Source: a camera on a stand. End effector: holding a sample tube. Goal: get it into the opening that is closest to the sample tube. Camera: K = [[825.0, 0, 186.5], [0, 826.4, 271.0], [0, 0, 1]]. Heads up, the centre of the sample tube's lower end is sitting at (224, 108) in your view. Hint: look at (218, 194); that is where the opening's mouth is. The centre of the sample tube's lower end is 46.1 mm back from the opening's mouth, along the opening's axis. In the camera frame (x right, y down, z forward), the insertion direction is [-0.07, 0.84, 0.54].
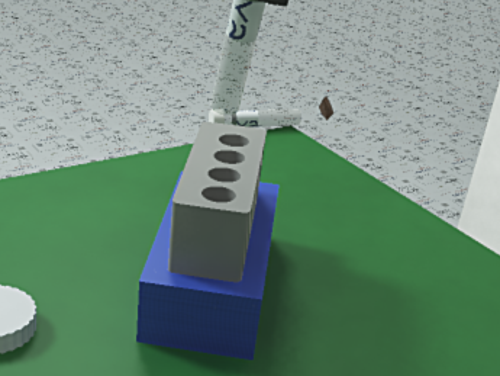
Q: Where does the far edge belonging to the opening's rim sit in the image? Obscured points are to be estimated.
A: (219, 186)
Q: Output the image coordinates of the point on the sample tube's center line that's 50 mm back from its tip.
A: (246, 13)
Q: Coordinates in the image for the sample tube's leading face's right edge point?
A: (236, 110)
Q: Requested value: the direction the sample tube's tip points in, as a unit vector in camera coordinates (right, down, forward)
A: [-0.17, 0.73, 0.67]
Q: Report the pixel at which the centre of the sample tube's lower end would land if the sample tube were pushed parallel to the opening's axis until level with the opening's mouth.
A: (215, 191)
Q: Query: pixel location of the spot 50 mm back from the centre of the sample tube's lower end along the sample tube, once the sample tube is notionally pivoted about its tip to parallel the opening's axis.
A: (234, 5)
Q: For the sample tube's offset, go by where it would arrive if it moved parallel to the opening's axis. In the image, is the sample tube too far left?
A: Yes
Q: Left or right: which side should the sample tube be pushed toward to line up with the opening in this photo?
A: right
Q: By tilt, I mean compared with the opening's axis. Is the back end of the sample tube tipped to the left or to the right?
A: right
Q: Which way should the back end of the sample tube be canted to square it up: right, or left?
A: It should be canted left.
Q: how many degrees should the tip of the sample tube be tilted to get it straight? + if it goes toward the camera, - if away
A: +9°
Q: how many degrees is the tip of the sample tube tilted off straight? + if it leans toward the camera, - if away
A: -9°
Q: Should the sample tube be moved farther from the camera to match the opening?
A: No
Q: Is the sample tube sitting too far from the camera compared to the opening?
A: Yes
